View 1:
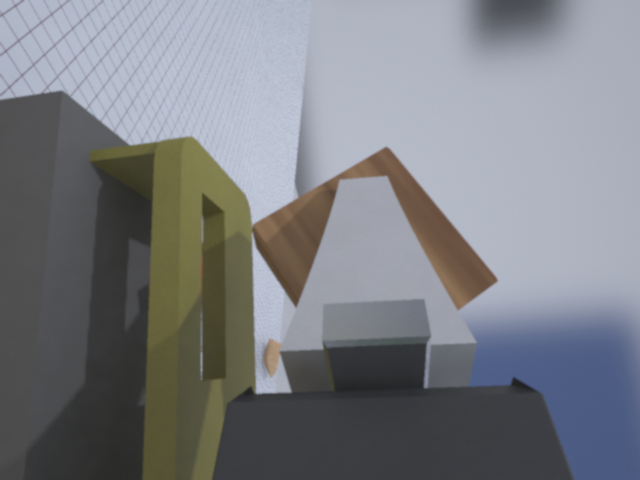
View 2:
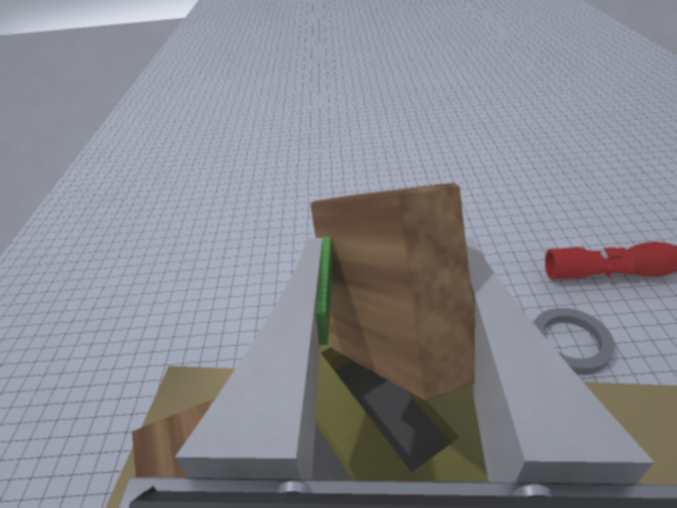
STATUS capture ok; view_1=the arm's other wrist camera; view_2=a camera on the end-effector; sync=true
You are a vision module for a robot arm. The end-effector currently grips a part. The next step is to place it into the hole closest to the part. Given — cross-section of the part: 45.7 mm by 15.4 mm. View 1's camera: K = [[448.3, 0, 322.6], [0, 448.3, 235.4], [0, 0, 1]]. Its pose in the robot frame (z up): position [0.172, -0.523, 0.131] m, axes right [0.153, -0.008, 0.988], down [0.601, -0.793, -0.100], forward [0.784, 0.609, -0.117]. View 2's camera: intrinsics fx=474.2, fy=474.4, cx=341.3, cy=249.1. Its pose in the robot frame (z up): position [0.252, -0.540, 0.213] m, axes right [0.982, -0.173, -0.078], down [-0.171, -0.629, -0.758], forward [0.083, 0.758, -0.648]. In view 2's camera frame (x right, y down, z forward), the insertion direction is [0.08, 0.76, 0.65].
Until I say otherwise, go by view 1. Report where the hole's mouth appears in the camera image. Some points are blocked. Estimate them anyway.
[214, 286]
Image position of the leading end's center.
[299, 308]
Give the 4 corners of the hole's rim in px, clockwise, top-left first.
[202, 192], [224, 211], [226, 378], [201, 381]
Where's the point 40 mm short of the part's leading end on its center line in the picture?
[421, 227]
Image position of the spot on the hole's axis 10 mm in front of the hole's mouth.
[250, 283]
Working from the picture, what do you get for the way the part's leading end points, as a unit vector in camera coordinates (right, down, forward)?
[-0.82, 0.51, -0.25]
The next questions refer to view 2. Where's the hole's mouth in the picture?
[383, 391]
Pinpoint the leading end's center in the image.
[396, 364]
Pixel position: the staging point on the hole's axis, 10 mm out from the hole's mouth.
[383, 371]
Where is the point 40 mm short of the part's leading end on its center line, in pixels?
[375, 209]
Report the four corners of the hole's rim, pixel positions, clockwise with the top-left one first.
[320, 352], [362, 329], [459, 437], [411, 472]
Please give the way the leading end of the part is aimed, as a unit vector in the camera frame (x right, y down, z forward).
[0.15, 0.98, 0.12]
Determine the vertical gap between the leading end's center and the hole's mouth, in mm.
22.7 mm
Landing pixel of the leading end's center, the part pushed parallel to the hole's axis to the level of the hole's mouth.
[397, 411]
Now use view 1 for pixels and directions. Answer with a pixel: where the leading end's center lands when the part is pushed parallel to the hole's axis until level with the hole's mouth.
[213, 315]
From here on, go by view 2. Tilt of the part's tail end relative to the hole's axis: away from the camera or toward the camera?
away
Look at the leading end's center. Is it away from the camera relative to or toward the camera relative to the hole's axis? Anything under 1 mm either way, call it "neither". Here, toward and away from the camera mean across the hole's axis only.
toward
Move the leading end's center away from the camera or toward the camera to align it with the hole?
away
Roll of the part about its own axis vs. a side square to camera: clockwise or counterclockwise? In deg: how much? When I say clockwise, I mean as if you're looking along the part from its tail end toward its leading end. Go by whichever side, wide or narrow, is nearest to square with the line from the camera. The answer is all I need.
counterclockwise, 30°
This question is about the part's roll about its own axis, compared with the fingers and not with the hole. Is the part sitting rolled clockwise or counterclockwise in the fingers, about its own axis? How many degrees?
counterclockwise, 29°
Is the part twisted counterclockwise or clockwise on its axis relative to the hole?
clockwise
